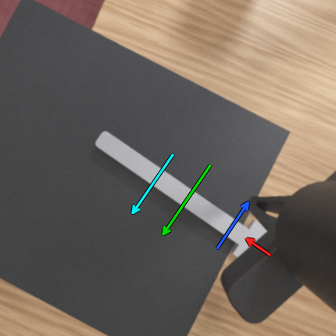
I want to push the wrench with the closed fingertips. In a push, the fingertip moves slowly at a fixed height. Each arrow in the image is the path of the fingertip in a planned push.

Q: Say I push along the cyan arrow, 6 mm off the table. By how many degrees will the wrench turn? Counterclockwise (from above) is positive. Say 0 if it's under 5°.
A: 30
